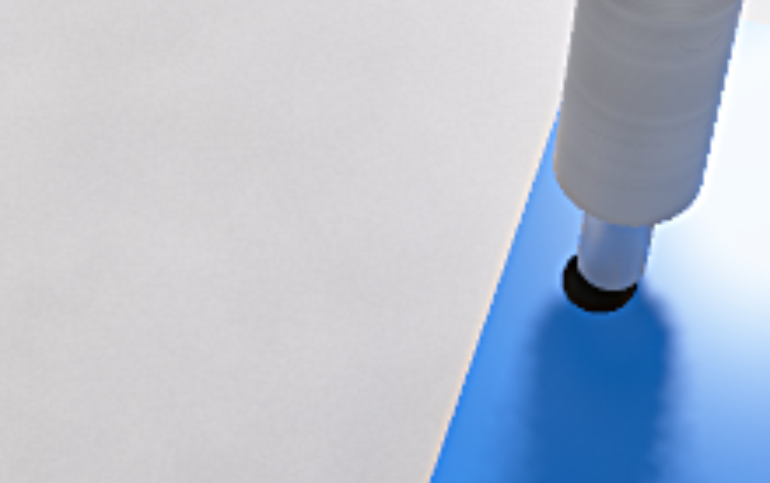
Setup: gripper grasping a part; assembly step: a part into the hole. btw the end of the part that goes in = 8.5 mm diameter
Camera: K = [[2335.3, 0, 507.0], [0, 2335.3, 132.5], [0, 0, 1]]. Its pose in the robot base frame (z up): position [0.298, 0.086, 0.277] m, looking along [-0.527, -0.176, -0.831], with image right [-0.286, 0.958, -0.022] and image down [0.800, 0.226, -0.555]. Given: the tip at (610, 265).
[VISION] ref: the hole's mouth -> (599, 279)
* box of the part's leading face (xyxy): [580, 241, 640, 290]
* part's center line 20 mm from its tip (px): (629, 160)
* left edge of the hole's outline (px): (561, 278)
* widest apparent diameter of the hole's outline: 76 px
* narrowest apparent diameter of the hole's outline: 66 px
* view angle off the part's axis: 38 degrees
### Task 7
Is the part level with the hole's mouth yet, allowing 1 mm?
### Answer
yes
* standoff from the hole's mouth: 0.7 mm
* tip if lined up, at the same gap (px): (599, 276)
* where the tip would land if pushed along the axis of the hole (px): (610, 268)
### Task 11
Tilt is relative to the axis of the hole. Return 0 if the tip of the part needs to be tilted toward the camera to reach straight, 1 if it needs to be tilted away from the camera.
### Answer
1
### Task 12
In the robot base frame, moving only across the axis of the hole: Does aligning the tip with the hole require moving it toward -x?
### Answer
no
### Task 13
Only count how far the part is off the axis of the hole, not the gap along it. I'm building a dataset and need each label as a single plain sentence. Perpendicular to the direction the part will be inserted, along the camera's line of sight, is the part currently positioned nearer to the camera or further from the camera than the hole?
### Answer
It is positioned further from the camera.
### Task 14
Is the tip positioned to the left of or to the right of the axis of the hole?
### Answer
right
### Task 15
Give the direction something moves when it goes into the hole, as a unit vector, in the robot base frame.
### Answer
[0.00, 0.00, -1.00]
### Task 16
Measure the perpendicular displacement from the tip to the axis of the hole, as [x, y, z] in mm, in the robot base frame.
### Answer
[1.9, -0.9, 0.0]
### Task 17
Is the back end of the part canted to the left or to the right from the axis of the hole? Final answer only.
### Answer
right
